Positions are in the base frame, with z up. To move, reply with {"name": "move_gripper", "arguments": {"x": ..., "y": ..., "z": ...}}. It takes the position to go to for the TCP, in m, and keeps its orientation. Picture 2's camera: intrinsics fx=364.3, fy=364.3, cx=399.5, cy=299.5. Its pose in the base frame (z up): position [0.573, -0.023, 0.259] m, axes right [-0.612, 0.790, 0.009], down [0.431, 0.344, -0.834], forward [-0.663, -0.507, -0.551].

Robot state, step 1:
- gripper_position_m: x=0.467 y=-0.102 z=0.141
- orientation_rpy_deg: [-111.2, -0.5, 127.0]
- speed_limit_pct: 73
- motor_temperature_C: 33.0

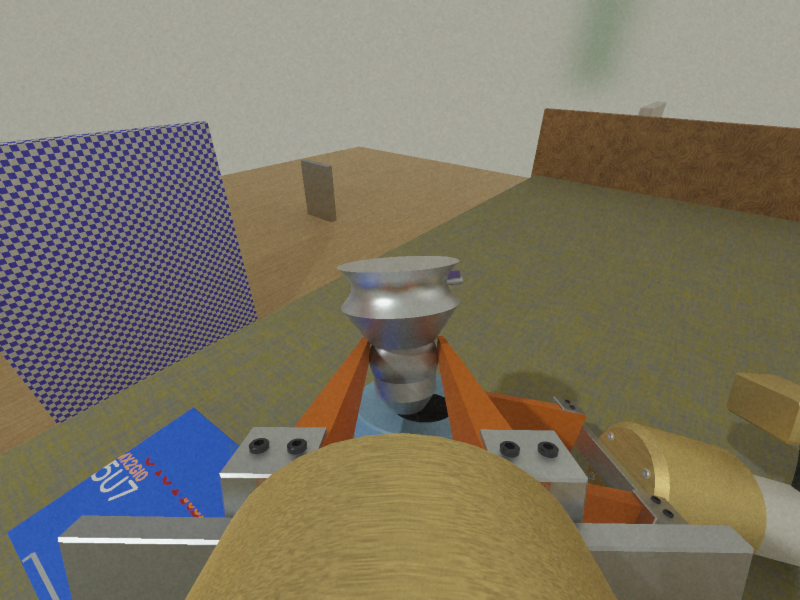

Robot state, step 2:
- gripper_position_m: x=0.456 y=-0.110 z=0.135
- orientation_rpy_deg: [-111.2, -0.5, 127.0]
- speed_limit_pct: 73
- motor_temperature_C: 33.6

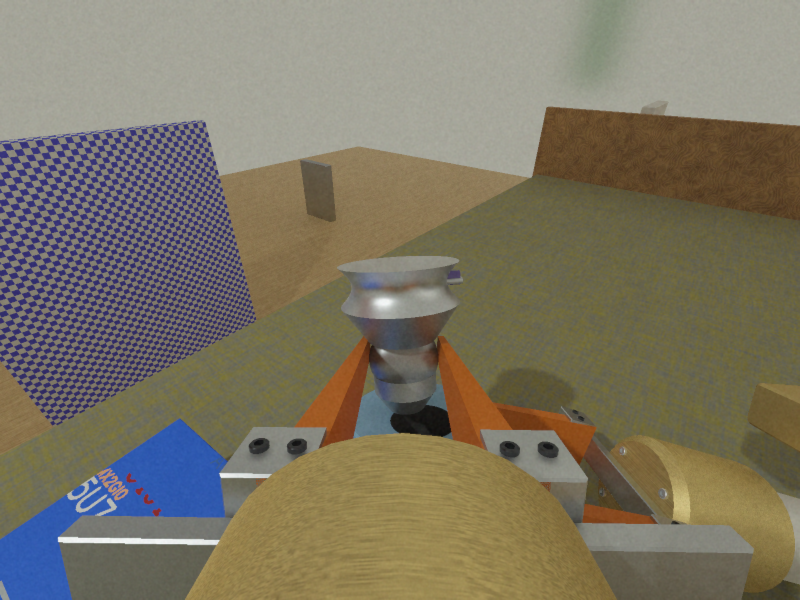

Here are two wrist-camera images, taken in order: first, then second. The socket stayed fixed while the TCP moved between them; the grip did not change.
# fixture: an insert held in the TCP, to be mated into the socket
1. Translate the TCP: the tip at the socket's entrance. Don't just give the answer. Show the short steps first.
Now at x=0.456 y=-0.110 z=0.135
Move by x=0.003 y=0.012 z=0.000
x: 0.456 + 0.003 = 0.459
y: -0.110 + 0.012 = -0.098
z: 0.135 + 0.000 = 0.135
=> {"name": "move_gripper", "arguments": {"x": 0.459, "y": -0.098, "z": 0.135}}
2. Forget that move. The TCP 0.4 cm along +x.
{"name": "move_gripper", "arguments": {"x": 0.460, "y": -0.110, "z": 0.135}}
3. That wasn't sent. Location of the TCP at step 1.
x=0.467 y=-0.102 z=0.141
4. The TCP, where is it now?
x=0.456 y=-0.110 z=0.135
